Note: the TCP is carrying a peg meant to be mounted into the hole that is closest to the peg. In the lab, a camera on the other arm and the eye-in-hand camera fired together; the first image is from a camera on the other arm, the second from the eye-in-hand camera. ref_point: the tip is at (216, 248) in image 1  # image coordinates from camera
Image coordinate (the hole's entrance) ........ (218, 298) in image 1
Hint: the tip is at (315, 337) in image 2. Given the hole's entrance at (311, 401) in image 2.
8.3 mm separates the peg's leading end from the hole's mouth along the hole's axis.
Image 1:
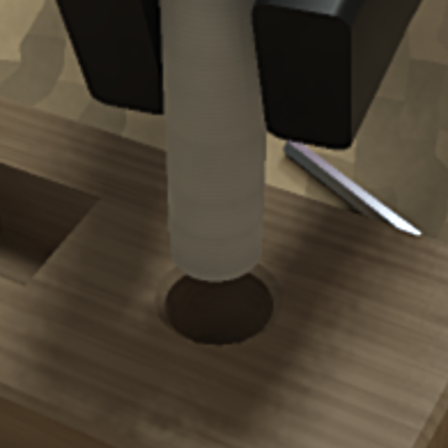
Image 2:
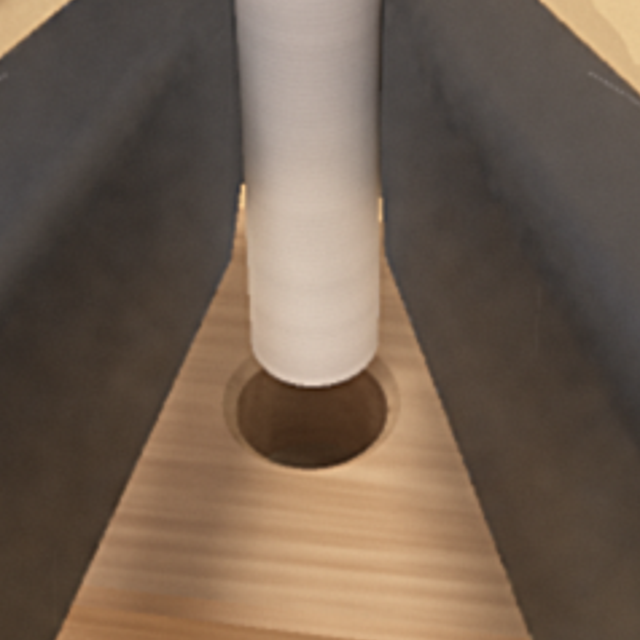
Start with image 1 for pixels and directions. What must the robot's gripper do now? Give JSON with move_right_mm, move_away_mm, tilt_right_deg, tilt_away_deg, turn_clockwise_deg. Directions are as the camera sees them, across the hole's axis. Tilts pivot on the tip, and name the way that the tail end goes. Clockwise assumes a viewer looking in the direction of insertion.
{"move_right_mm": 0.4, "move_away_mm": -0.2, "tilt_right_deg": 0, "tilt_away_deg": 0, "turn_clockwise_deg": 0}
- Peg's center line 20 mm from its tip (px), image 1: (216, 109)
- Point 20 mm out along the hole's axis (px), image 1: (219, 172)
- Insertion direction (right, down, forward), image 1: [0.06, 0.60, 0.80]
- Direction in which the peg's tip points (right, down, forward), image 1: [0.06, 0.60, 0.80]
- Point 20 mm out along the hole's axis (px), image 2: (308, 240)
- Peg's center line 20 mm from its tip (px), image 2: (311, 165)
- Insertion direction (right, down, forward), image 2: [-0.02, 0.78, 0.63]
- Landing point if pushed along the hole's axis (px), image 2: (316, 401)
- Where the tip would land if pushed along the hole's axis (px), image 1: (215, 297)
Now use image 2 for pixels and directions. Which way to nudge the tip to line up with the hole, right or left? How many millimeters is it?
0.4 mm left
